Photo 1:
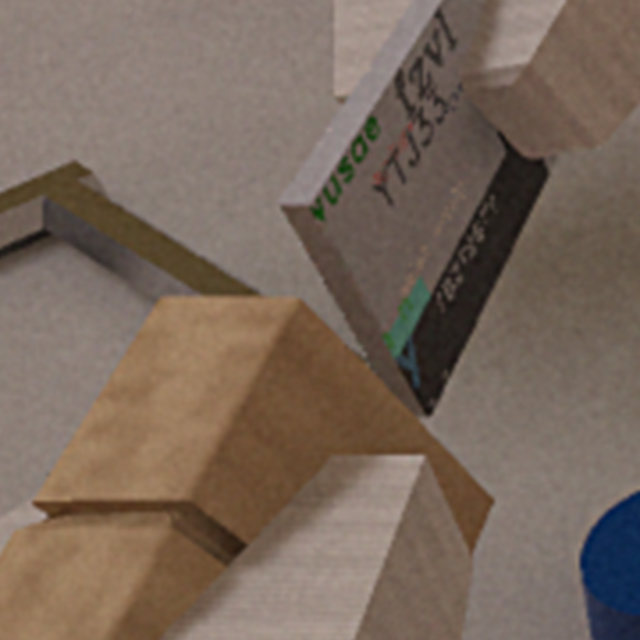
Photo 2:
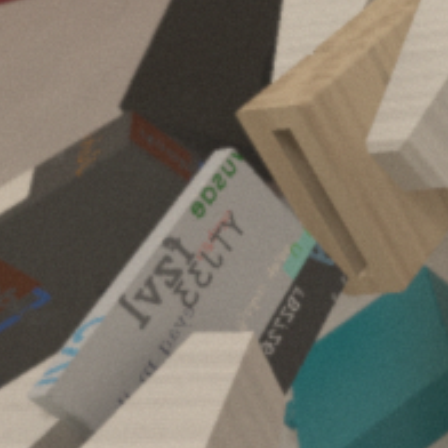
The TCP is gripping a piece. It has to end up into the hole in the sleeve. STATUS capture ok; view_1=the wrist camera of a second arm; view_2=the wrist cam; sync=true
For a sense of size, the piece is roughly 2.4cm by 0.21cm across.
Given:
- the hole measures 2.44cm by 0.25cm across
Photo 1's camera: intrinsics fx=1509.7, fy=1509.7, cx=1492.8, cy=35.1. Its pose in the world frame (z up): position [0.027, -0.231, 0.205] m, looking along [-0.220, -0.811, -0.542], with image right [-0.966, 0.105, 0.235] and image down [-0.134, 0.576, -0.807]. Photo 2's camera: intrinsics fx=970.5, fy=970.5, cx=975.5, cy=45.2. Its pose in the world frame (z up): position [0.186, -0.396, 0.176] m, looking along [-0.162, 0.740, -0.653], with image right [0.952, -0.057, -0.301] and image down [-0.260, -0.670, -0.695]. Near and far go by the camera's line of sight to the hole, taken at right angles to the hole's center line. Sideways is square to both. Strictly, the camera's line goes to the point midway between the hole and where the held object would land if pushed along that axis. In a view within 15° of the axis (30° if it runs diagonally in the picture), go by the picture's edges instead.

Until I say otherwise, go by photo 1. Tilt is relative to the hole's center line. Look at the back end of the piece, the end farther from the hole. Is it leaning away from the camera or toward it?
Away

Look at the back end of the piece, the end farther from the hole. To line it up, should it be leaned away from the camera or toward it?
Toward it

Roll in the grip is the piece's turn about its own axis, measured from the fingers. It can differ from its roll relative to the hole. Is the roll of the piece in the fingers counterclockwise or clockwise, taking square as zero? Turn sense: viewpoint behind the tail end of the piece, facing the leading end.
counterclockwise

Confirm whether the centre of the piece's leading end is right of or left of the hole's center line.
left

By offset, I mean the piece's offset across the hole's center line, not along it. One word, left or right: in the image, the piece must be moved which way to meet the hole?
right

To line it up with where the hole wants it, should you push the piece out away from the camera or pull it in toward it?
Push out

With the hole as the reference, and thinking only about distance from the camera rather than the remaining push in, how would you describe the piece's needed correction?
Further from the camera

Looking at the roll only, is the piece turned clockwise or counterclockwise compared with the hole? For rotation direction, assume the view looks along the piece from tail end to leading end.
counterclockwise

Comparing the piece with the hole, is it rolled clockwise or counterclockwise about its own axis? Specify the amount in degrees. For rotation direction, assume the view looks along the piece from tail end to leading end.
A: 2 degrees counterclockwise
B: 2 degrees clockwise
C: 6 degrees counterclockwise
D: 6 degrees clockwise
A

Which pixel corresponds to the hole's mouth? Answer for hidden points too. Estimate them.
(344, 410)

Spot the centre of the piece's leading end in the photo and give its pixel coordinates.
(358, 319)

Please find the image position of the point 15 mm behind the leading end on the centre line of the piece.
(440, 174)

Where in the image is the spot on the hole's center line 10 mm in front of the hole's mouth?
(404, 291)

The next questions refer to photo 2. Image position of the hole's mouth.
(325, 206)

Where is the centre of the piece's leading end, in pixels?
(287, 217)

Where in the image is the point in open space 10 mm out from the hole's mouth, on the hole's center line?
(275, 258)

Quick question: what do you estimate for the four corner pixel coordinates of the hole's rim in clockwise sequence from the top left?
(271, 130), (289, 128), (374, 275), (357, 277)

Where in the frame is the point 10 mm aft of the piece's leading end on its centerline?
(245, 282)

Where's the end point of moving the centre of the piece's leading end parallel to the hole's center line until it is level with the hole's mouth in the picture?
(315, 188)

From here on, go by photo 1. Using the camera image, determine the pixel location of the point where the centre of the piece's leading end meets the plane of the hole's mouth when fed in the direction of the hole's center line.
(321, 390)

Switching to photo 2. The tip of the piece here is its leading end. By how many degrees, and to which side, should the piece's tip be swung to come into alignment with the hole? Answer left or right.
10 degrees, right

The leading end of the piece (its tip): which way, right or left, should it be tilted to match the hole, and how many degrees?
Right, 10°
